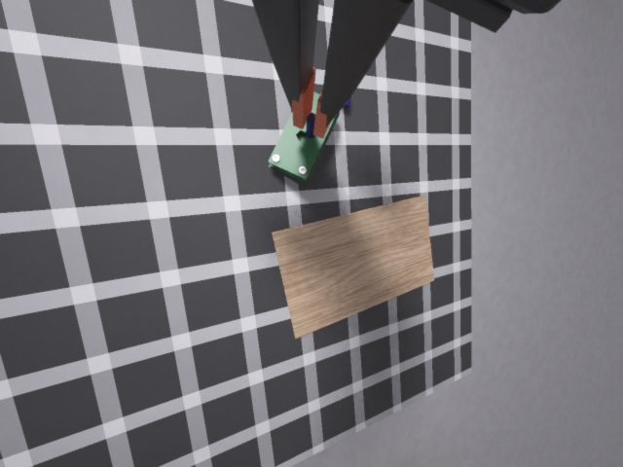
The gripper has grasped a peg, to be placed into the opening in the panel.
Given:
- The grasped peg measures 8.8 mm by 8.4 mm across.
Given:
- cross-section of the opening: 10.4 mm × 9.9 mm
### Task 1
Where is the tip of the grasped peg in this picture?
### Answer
(311, 134)
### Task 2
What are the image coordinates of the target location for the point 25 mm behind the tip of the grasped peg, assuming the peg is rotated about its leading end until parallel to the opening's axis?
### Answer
(311, 118)
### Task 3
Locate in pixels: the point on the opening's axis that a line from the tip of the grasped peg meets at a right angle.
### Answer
(301, 134)
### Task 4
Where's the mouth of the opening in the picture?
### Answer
(301, 135)
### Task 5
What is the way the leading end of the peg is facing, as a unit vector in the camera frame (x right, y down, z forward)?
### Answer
[-0.05, 0.06, 1.00]
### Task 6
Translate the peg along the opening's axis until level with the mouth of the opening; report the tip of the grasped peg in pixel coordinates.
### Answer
(310, 135)
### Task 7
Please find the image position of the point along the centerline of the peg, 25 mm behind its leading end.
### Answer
(312, 118)
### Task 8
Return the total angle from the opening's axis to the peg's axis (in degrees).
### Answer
1.5°
